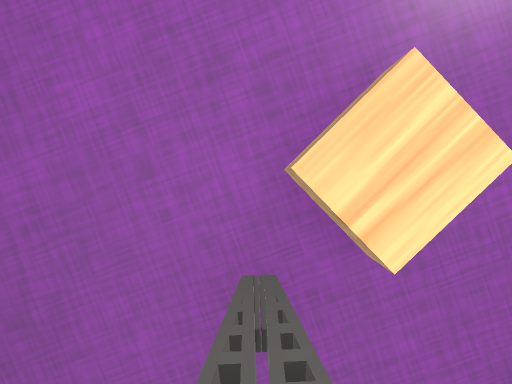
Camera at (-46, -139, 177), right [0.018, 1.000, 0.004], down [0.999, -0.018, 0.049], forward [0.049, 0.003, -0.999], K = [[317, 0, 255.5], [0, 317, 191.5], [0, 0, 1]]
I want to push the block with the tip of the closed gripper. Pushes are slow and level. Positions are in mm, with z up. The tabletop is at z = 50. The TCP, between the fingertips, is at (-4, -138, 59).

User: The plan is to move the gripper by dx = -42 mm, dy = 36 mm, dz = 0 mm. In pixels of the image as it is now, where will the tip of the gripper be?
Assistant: (352, 173)

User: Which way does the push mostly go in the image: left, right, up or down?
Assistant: up

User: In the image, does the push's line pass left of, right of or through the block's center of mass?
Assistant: Left of it

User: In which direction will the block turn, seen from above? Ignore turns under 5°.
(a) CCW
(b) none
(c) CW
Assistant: c

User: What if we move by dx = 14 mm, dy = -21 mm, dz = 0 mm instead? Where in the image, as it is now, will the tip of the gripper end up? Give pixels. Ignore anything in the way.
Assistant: (204, 323)

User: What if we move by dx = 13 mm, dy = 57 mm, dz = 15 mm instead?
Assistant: (429, 335)
